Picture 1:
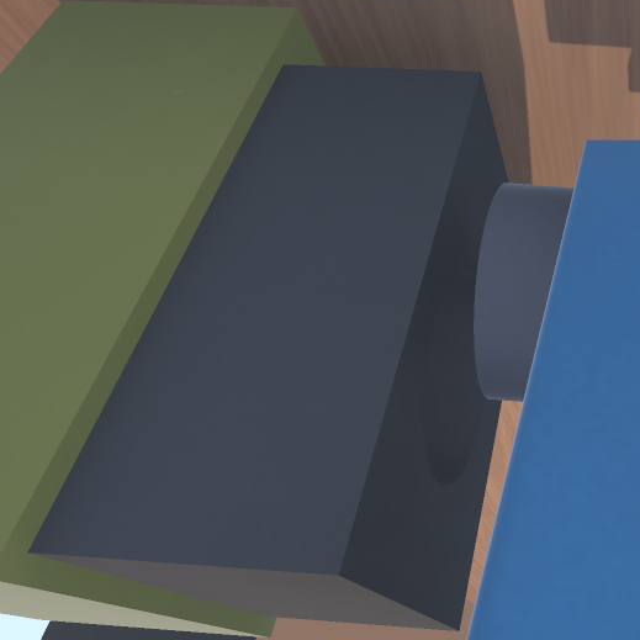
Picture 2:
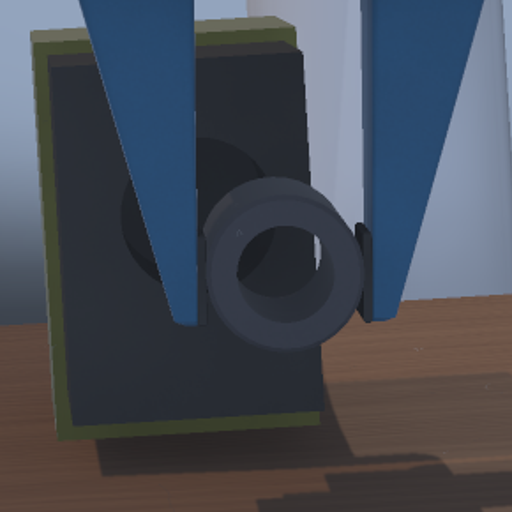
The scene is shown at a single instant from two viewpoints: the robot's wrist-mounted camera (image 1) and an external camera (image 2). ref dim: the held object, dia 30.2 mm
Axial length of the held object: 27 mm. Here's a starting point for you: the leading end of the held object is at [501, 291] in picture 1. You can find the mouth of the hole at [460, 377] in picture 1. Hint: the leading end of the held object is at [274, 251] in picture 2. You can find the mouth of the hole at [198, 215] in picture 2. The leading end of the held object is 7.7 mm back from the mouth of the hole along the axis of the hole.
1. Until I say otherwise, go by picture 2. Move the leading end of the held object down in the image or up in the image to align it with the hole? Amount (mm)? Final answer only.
6.2 mm up
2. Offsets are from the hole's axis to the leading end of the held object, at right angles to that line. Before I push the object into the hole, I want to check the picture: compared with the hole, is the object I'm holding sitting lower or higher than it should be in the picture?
lower
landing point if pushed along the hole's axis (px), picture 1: [447, 288]
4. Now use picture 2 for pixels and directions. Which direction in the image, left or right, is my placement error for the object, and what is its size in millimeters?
Right, 14.7 mm
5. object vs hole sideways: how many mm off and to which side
14.7 mm, right
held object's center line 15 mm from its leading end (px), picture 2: [280, 263]
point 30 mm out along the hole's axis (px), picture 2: [212, 237]
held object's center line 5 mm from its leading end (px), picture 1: [536, 293]
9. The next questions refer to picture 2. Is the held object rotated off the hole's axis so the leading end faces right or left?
right
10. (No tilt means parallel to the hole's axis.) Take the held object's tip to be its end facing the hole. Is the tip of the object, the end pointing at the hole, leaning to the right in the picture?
Yes
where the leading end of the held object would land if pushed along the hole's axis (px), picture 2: [269, 245]
